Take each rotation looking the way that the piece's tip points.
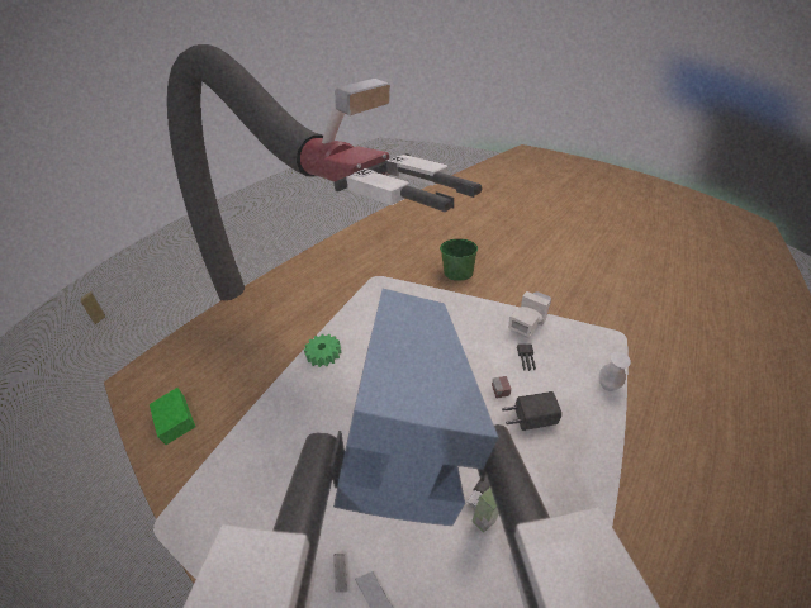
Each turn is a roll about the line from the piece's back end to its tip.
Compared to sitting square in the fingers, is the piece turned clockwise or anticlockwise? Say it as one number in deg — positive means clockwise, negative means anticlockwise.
+17
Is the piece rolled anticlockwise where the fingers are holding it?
no
